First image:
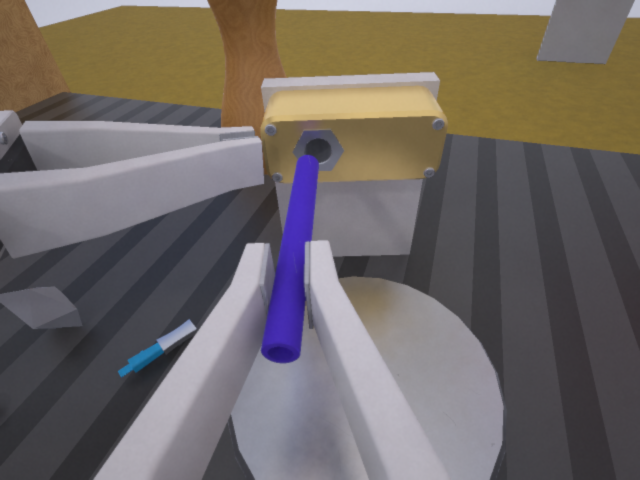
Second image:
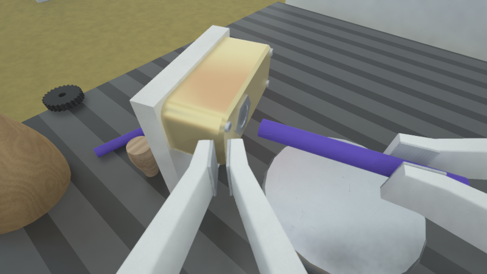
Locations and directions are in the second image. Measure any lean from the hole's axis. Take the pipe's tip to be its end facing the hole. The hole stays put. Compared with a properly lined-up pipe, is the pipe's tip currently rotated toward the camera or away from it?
The tip is rotated 2° away from the camera.

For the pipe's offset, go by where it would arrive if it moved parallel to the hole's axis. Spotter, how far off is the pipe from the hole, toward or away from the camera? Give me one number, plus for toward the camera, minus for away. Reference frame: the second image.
+3.0 mm

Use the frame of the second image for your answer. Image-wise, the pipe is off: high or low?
Low

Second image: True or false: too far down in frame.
True

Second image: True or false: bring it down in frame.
False
